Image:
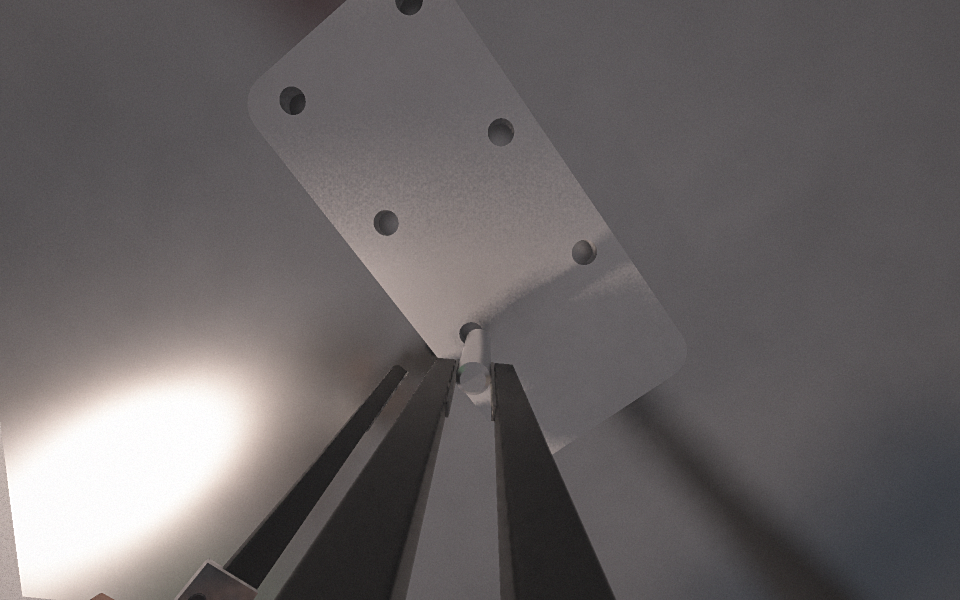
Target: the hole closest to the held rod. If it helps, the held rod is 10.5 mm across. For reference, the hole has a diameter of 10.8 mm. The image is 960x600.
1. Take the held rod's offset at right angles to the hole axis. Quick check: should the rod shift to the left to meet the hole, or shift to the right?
It should shift to the left.
